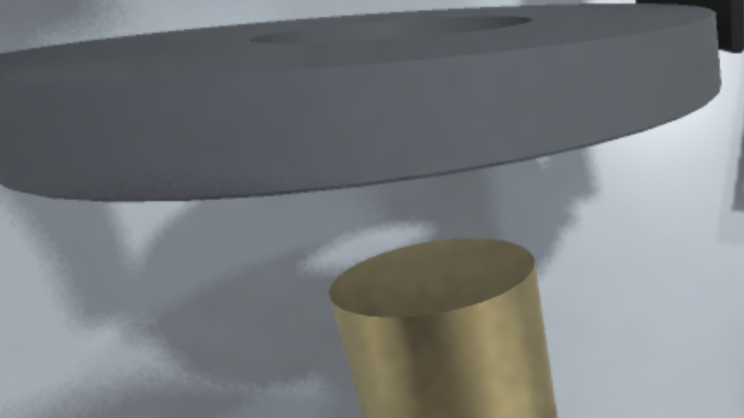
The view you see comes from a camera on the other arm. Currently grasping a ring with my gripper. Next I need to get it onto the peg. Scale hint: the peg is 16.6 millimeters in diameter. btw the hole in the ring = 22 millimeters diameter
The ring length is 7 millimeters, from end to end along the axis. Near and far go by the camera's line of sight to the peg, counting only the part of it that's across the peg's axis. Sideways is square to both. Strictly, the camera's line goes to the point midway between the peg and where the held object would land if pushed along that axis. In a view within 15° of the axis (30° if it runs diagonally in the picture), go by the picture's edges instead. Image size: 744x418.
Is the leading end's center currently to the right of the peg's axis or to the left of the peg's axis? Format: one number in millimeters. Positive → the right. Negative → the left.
1.4
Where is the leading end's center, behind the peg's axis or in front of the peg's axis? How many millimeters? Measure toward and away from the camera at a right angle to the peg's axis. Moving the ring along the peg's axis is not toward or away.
7.4 mm behind
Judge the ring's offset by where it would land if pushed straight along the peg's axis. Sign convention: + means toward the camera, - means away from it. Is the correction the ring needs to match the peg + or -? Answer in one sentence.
The correction is +.
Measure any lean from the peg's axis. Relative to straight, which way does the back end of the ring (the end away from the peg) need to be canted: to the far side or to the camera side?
Camera side
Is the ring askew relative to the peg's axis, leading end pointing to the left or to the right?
Right
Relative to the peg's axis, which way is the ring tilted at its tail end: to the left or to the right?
Left
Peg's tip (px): [437, 273]
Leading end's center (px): [421, 107]
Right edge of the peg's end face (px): [533, 256]
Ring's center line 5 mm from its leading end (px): [407, 51]
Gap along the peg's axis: 13.5 mm
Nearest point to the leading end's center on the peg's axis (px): [406, 126]
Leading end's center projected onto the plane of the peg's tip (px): [447, 242]
